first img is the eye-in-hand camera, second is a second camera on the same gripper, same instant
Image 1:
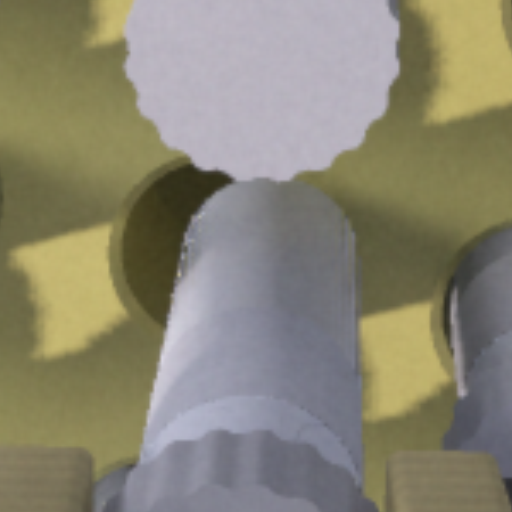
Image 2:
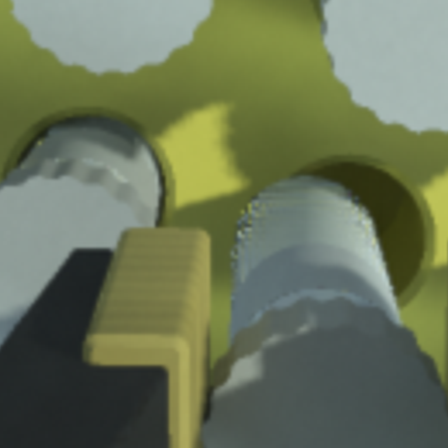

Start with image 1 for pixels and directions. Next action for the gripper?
Move the grasped test tube 3.6 mm to the left and 0.7 mm further from the camera. Then guide it straight in.
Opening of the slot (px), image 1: [216, 256]
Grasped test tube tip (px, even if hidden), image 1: [271, 255]
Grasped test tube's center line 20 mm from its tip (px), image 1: [261, 360]
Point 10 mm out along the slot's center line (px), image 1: [207, 305]
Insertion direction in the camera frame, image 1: [0.09, -0.28, 0.96]
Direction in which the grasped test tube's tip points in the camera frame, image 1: [0.09, -0.28, 0.96]
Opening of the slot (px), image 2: [348, 240]
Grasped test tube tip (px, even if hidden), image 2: [304, 243]
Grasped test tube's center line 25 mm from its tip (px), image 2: [313, 318]
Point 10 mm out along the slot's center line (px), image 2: [354, 268]
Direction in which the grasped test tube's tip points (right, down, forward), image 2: [0.01, -0.10, 1.00]
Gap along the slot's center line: 0.2 mm
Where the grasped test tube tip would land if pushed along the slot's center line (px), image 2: [304, 243]
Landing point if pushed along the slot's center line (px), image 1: [271, 254]
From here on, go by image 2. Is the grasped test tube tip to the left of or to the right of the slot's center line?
Left
